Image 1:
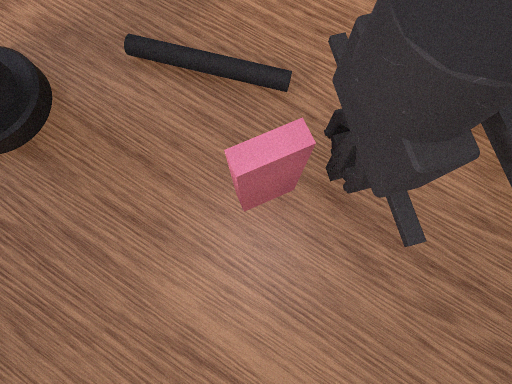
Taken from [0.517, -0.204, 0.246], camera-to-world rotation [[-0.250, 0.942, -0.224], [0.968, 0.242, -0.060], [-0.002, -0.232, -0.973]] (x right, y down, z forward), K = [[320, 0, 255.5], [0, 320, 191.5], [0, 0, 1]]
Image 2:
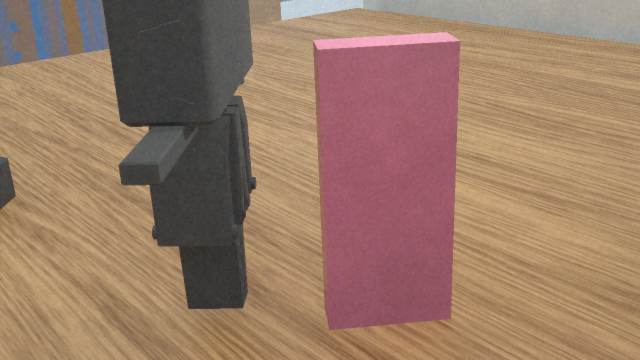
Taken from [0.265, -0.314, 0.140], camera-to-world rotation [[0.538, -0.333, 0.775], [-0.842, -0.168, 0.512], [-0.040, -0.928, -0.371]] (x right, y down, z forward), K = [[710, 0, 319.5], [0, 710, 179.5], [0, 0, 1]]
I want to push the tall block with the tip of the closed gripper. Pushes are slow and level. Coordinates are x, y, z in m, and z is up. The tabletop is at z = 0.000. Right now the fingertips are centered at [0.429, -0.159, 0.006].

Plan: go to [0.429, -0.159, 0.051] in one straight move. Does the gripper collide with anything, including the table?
No
